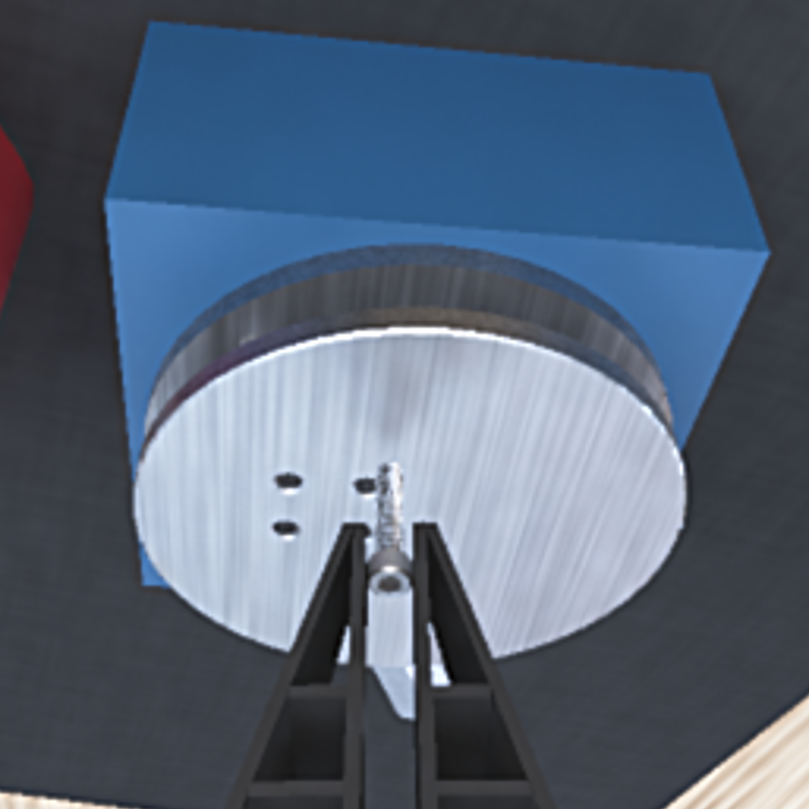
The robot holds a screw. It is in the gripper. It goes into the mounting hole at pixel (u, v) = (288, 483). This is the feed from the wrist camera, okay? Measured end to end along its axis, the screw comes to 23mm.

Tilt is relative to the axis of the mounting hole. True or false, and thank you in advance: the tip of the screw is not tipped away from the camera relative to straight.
False
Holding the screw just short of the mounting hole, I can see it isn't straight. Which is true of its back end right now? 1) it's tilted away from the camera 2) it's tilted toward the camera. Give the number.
2
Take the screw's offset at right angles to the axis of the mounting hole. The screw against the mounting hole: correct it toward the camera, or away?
away
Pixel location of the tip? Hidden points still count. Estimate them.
(389, 470)
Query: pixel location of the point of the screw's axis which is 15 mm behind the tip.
(389, 540)
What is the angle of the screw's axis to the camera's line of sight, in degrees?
41
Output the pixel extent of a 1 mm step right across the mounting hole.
6.3
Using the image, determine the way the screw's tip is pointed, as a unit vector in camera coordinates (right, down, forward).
[-0.01, -0.63, 0.78]
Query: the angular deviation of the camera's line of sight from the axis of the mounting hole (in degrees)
51
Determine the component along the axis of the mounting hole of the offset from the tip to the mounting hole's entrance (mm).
4
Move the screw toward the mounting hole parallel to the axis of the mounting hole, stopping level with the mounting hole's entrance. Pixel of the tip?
(389, 449)
